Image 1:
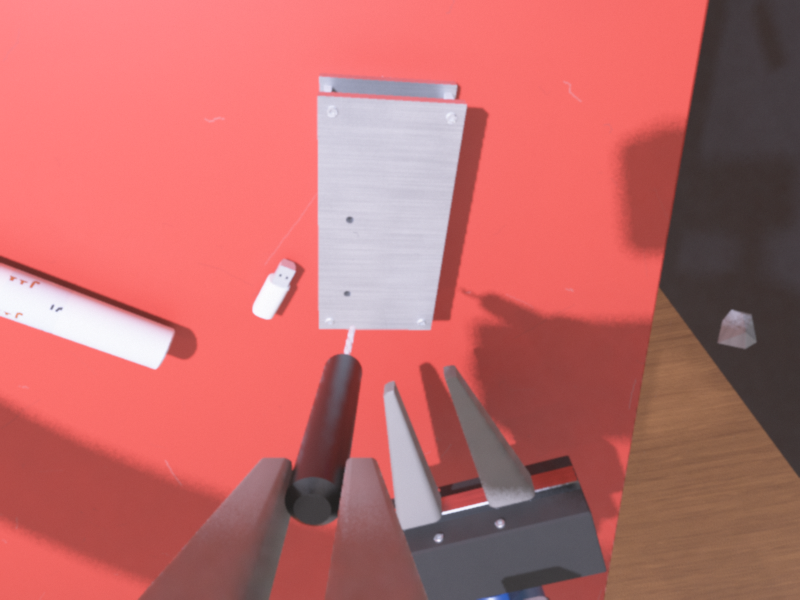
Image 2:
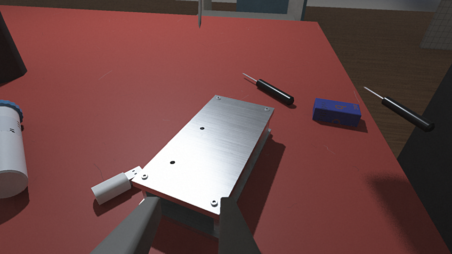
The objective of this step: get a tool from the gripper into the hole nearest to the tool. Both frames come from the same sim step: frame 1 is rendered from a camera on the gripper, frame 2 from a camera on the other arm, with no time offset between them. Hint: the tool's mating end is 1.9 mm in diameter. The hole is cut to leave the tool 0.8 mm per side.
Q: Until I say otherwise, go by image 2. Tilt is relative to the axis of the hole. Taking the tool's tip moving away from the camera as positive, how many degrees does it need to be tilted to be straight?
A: 21°
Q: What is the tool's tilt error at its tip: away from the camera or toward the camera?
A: The tip is off by 21° toward the camera.
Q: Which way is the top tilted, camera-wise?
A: Away from the camera.
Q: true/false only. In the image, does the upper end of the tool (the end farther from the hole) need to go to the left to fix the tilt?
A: true
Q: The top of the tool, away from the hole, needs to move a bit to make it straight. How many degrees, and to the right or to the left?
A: 4° to the left
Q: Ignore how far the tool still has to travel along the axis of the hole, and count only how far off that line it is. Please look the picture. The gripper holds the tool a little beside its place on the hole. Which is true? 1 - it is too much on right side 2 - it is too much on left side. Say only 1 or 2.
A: 1
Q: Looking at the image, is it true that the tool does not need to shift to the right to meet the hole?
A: Yes
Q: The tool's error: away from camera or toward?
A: Away from the camera.
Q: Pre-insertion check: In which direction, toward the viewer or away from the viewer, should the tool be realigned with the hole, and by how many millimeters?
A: Toward the viewer, 3 mm
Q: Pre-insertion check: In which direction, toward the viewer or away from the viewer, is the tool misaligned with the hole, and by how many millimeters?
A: Away from the viewer, 3 mm
